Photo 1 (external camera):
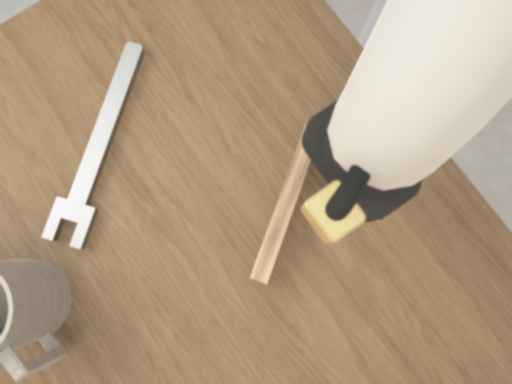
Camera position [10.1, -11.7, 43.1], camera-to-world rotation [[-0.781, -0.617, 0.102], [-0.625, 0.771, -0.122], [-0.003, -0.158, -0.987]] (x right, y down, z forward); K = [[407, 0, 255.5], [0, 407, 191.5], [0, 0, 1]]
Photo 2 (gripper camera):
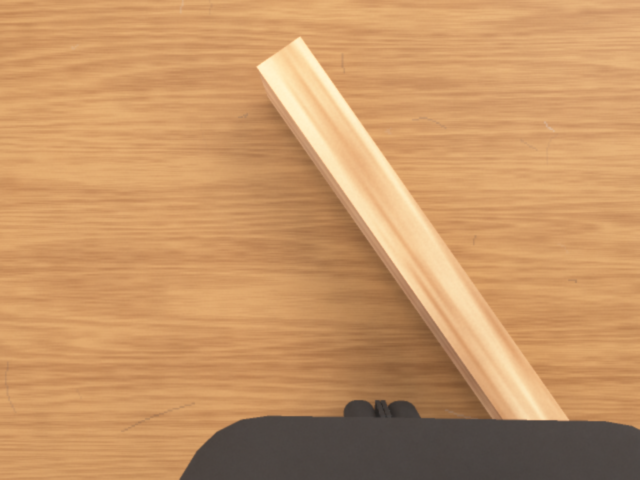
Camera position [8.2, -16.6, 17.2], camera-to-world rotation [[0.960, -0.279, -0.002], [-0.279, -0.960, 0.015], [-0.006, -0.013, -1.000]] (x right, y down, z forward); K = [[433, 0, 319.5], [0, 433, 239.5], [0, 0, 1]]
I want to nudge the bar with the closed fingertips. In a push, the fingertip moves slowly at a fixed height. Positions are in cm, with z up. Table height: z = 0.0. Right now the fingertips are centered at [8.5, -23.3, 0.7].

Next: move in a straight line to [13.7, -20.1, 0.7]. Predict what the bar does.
It slides, and turns counterclockwise by about 25° (seen from above).

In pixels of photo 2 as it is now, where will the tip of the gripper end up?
[488, 294]
